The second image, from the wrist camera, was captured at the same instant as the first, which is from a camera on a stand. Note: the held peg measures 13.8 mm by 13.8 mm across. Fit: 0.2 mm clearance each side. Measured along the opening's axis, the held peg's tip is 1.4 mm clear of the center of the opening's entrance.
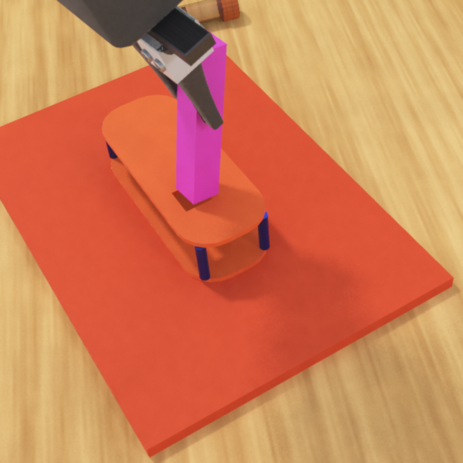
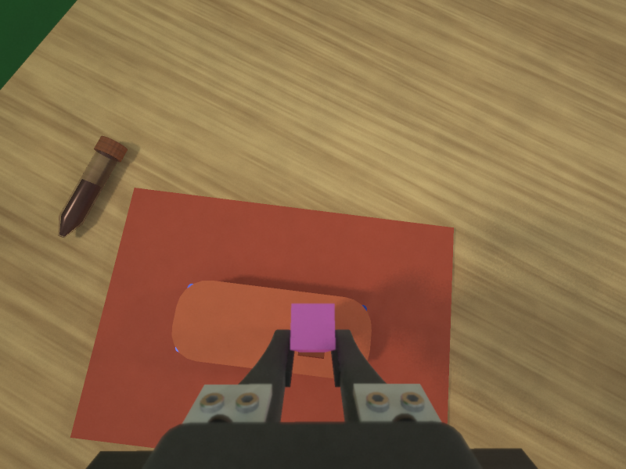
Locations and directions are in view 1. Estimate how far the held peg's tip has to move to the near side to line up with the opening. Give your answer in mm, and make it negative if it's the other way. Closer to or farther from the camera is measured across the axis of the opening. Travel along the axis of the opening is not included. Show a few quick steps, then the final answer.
Tip at (197, 190), opening at (192, 195)
Gap along the axis ≈ 1.4 mm
Pushed straight in, it lands at (197, 193)
Its miss has a component of 1.9 px to the far side
Scale that way ≈ 1.56 px/mm
Offset = 1.9 / 1.56 = 1.2 mm
=> +1.2
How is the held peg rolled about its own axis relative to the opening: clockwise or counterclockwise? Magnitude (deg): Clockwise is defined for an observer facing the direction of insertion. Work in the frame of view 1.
counterclockwise, 7°
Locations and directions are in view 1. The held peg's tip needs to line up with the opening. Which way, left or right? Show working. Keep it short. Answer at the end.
Tip at (197, 190), opening at (192, 195)
Gap along the axis ≈ 1.4 mm
Pushed straight in, it lands at (197, 193)
Its miss has a component of 5.5 px right
Scale that way ≈ 2.19 px/mm
Offset = 5.5 / 2.19 = 2.5 mm
=> left
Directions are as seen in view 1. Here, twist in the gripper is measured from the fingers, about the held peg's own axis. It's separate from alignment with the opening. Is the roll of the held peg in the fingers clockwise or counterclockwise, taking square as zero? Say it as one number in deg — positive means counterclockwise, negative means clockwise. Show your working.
Across its tip, its midline runs from (184, 196) to (209, 185)
Square in the fingers, that would run from (184, 196) to (209, 185)
So it's rolled about 0°
=> 0
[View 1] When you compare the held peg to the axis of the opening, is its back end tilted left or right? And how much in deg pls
right, 8°
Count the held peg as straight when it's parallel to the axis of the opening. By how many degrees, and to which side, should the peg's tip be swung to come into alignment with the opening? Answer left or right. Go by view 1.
8 degrees, right
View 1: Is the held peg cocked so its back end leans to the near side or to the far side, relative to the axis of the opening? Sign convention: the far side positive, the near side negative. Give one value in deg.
+6
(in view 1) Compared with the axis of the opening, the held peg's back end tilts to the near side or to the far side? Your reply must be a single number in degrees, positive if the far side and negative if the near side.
+6
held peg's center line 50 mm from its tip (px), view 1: (200, 97)
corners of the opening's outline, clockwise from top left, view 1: (171, 193), (198, 180), (213, 198), (186, 211)
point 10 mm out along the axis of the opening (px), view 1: (189, 180)
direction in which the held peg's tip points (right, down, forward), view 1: [-0.05, 0.74, 0.67]
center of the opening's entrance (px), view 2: (312, 343)
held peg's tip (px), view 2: (312, 338)
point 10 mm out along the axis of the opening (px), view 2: (312, 346)
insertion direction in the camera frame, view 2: [-0.03, 0.20, 0.98]
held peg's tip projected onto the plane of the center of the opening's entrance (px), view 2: (312, 338)
